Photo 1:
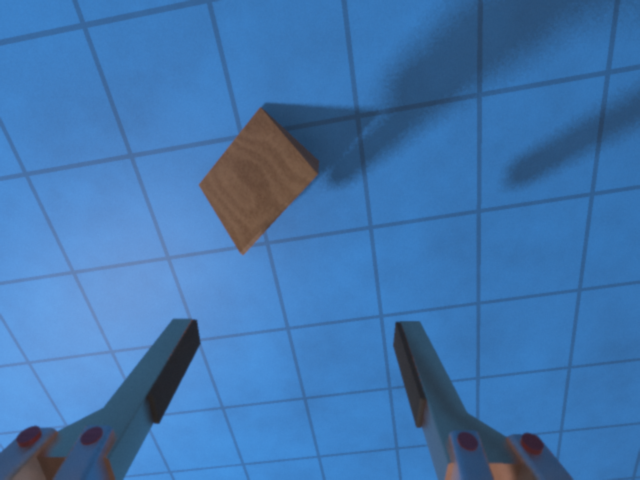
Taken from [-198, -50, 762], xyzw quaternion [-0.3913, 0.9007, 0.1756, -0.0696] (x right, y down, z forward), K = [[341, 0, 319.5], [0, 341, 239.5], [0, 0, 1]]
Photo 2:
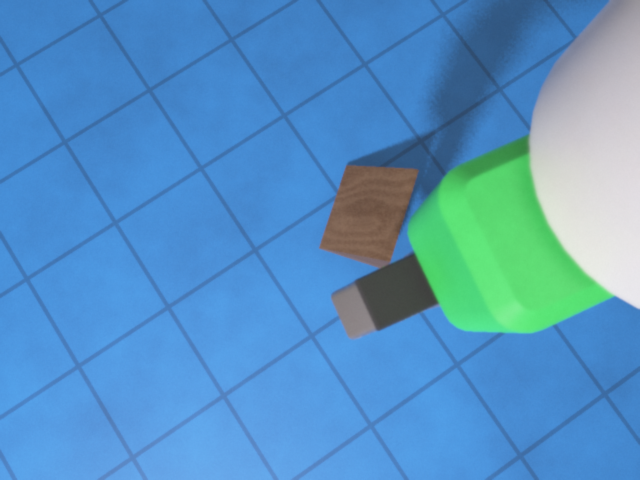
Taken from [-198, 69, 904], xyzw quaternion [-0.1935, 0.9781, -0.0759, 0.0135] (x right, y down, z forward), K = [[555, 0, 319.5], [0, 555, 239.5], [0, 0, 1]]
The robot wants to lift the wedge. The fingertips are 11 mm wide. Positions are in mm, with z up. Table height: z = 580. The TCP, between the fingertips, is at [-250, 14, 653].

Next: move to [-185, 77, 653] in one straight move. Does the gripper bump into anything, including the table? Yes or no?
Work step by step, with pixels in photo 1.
Path of the gripper's tip: [296, 332] to [61, 321]
Height above the table: 73 mm to 73 mm
Nothing is in the way.
Answer: No
